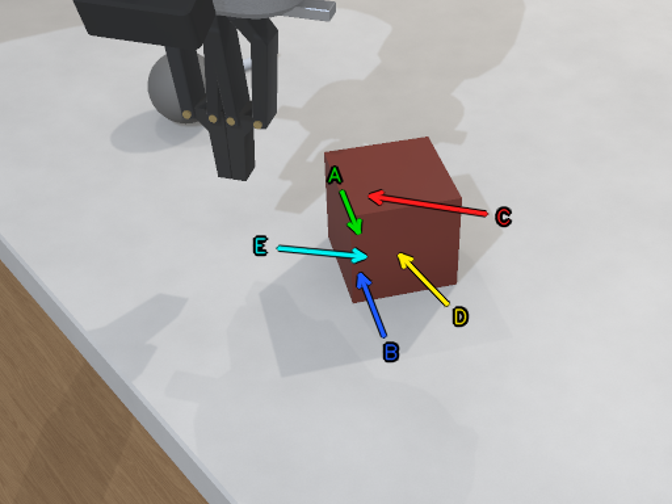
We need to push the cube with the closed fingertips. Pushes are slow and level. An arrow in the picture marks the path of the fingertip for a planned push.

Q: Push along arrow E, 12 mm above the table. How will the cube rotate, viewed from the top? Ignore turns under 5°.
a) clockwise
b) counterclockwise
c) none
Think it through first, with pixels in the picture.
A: The push goes from (279, 248) to (364, 256).
In the picture, it goes mostly right.
The center of mass is at (391, 218). Projected to the push's height, it's at (391, 244).
The push's line passes below the center of mass.
Pushing right, below the center of mass, turns it counterclockwise.
Answer: b
